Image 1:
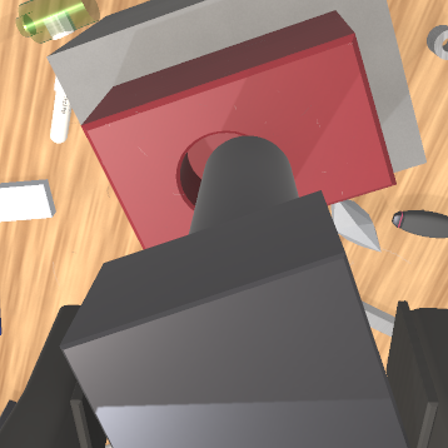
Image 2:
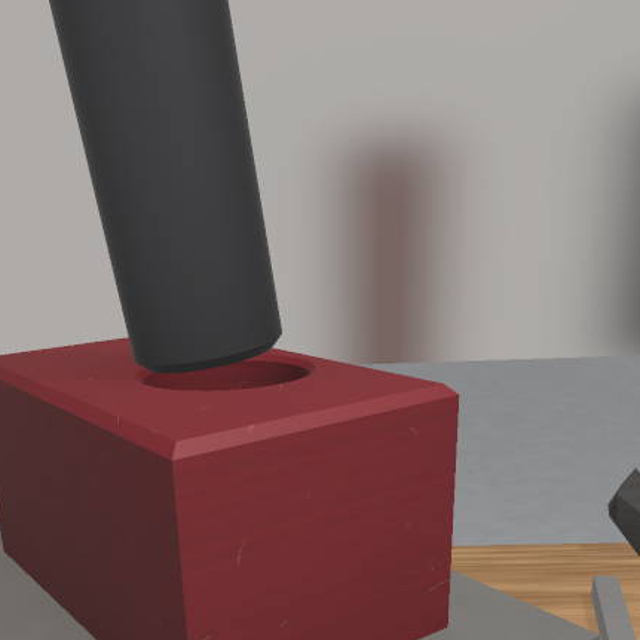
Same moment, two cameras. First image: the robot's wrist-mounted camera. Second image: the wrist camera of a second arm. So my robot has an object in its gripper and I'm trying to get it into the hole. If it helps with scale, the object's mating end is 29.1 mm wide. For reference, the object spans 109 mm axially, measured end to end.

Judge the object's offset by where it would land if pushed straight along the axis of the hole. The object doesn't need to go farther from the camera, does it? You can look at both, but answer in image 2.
No, it doesn't.

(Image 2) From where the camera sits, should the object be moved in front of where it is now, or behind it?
in front

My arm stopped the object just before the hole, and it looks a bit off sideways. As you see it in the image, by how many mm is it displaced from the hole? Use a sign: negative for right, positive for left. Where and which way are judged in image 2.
+2.7 mm

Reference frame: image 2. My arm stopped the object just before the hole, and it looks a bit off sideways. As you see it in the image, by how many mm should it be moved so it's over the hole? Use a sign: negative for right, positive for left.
-2.7 mm

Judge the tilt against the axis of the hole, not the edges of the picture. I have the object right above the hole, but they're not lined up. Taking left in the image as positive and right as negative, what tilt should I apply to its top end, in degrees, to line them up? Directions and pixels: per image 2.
-7.6°

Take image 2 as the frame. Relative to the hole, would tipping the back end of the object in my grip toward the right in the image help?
Yes
